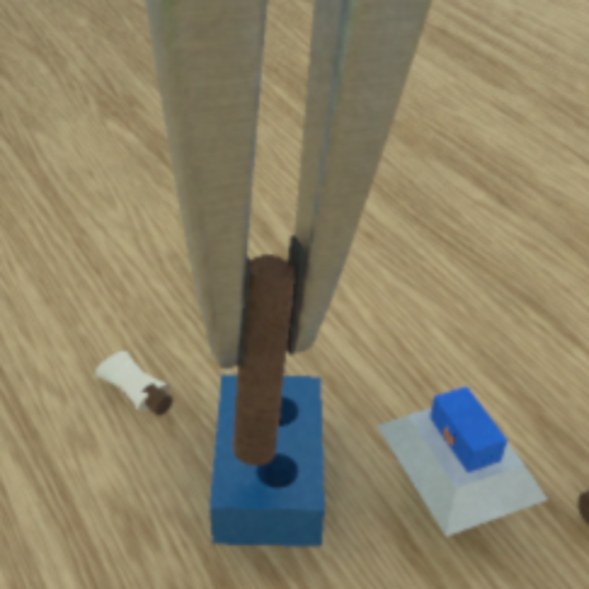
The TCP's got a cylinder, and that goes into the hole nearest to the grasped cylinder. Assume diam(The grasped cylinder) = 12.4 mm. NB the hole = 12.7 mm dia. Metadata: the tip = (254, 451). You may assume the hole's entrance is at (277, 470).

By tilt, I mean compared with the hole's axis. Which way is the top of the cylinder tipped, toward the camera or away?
away
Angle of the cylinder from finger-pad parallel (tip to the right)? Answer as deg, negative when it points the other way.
0
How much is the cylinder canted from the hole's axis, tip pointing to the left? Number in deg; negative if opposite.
4
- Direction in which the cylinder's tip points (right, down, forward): [-0.07, 0.76, 0.65]
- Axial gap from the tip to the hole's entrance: 10 mm
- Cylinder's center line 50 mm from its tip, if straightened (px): (252, 325)
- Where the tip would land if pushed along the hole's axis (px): (254, 473)
